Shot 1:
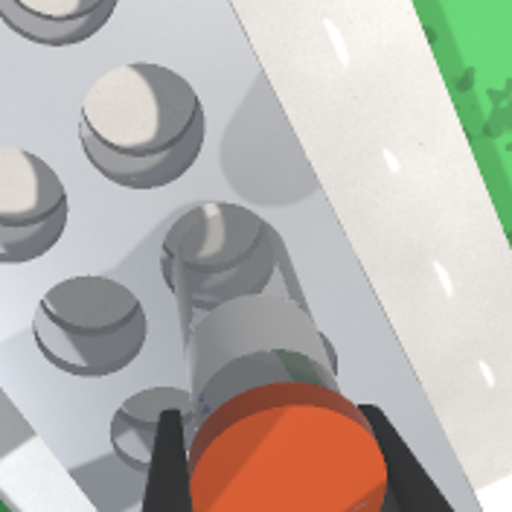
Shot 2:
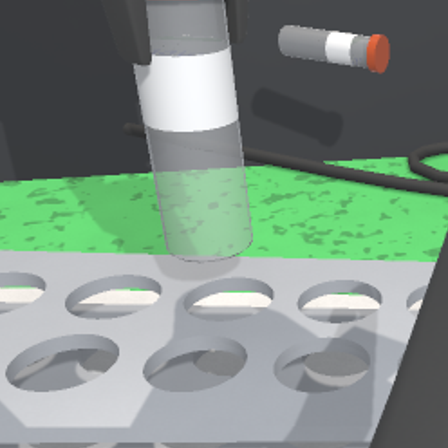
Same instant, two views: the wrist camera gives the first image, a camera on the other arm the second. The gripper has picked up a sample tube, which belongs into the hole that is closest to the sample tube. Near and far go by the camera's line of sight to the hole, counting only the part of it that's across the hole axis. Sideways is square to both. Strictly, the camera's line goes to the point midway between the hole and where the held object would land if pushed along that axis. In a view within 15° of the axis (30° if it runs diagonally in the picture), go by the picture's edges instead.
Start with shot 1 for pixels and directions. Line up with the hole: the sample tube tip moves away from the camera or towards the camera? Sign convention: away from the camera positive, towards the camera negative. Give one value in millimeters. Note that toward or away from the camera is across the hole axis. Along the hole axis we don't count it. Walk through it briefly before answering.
Shot 1: tip at (230, 265), hole at (218, 258)
Shot 2: tip at (211, 245), hole at (229, 298)
Let g be the gap along the axis, d the offset away from shot 1's camera, and s the offset to the right in shot 1
s ≈ 1.8 mm
In shot 1 it looks 1.7 mm out along the axis: 0.42 g + 0.91 d - 0.01 s = 1.7
In shot 2 it looks 14.3 mm out along the axis: 0.86 g - 0.28 d + 0.42 s = 14.3
Solving: g = 14.2 mm, d = -4.7 mm
So: 4.7
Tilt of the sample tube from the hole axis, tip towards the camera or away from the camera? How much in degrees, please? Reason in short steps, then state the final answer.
Tip at (230, 265)
50 mm back along its center line: (267, 408)
If it were straight, that would be at (265, 415)
The difference has a component of 6.3 px towards the camera
At about 5.94 px/mm, that's 6.3 / 5.94 = 1.1 mm
Its tail end leans asin(1.1 / 50) = 1° that way, so its tip points away from the camera
So: Away, 1°
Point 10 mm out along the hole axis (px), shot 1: (223, 281)
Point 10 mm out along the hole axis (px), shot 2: (225, 265)
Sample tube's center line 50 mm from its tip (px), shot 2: (182, 55)
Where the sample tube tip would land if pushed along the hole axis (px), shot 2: (217, 292)
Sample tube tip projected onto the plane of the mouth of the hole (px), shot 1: (222, 234)
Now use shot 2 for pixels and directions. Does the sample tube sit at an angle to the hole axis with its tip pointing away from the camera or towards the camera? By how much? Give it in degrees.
Towards, 1°
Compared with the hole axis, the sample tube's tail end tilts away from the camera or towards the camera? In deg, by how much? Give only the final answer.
Away, 1°
